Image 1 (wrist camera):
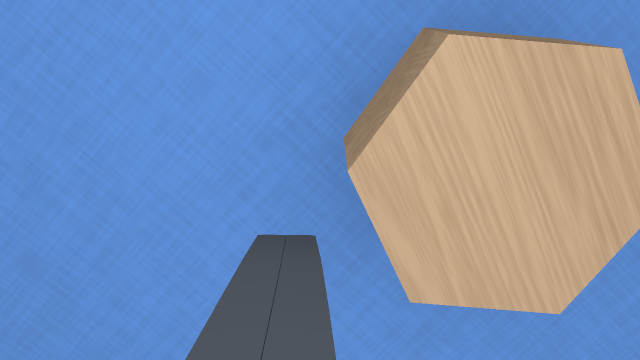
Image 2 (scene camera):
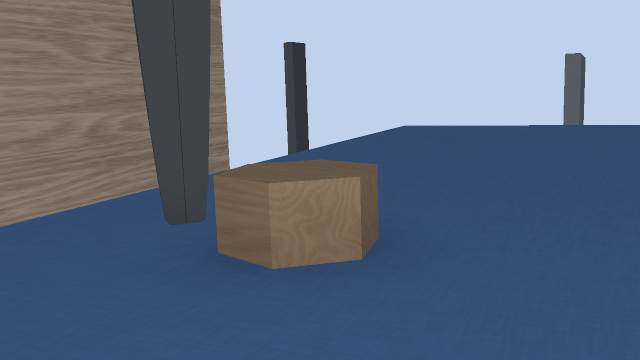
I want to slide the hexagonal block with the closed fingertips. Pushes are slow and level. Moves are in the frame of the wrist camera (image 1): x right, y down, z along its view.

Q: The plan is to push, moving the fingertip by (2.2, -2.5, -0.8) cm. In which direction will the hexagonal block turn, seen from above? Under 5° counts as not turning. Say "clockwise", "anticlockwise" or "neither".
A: clockwise

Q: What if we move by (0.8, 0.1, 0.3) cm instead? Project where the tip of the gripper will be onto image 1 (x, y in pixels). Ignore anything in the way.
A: (316, 244)

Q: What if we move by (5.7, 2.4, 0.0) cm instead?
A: (510, 337)
